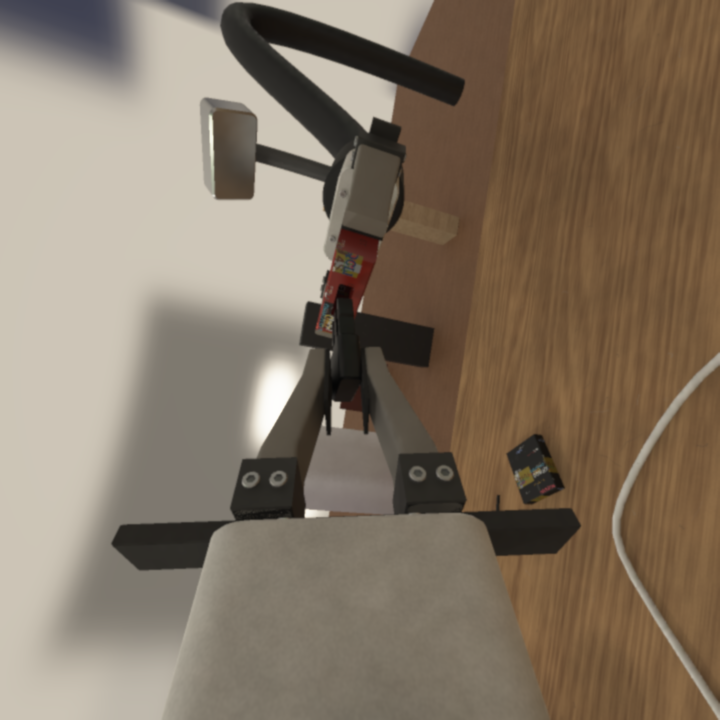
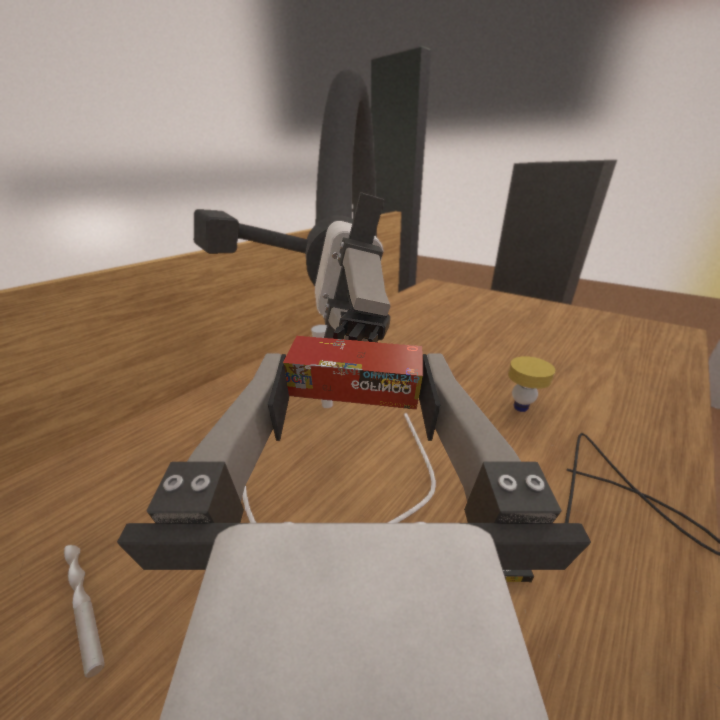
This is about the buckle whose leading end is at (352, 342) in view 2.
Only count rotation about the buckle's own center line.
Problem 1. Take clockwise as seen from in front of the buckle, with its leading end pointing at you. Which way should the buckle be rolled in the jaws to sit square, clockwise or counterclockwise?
Clockwise

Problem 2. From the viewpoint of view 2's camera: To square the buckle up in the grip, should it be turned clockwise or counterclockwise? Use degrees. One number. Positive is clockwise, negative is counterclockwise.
10
